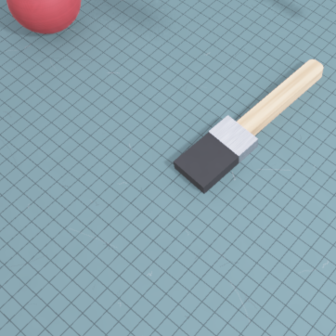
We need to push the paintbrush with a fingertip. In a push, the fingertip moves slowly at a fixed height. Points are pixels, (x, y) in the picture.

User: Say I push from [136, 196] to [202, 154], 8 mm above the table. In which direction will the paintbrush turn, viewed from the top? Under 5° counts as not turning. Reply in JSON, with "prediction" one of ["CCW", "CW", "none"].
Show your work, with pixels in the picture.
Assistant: In the picture, it goes mostly right.
The center of mass is at [246, 128].
The push's line passes through the center of mass.
Pushing right, through the center of mass, slides it with almost no turn.
Answer: {"prediction": "none"}
